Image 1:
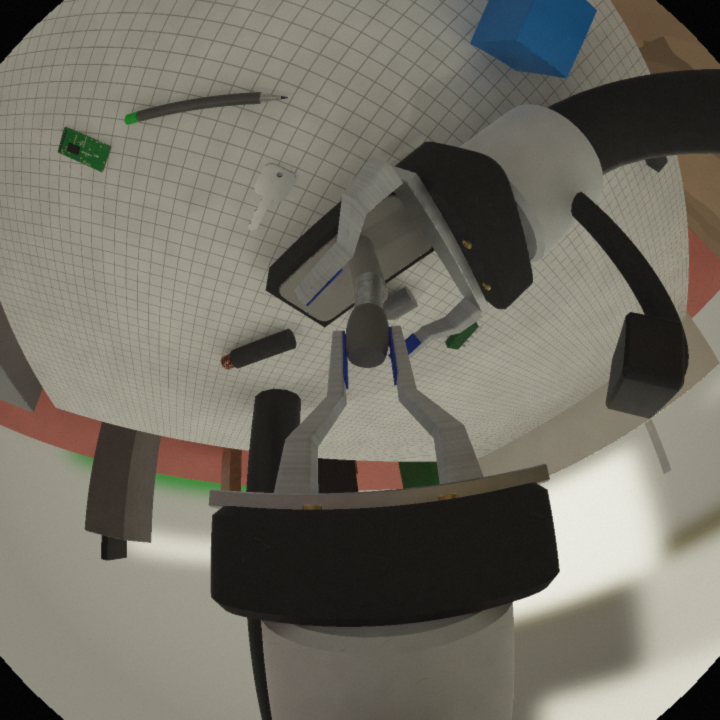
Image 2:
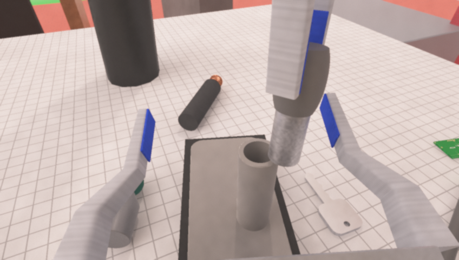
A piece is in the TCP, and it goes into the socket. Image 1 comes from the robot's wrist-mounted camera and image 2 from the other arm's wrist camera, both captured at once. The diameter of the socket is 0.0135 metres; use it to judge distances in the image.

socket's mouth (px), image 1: [371, 296]
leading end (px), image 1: [369, 281]
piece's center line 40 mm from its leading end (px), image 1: [366, 347]
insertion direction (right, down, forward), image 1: [-0.13, -0.80, 0.59]
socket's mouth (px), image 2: [258, 151]
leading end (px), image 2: [283, 157]
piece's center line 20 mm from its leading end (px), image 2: [292, 114]
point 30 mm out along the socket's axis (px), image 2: [264, 91]
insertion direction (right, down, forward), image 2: [0.00, 0.77, 0.64]
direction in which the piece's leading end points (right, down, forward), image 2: [-0.07, 0.87, 0.49]
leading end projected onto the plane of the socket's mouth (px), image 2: [283, 159]
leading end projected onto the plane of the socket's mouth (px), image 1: [369, 280]
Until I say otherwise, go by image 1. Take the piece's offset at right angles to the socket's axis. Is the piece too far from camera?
No
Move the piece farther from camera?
Yes
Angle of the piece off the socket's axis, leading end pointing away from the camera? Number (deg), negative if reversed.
0.0
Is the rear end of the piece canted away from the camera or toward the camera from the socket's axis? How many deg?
0.0°
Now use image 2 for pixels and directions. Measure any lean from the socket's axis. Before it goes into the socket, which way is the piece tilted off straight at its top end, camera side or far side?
Far side
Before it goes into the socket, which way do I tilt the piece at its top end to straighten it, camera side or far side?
Camera side
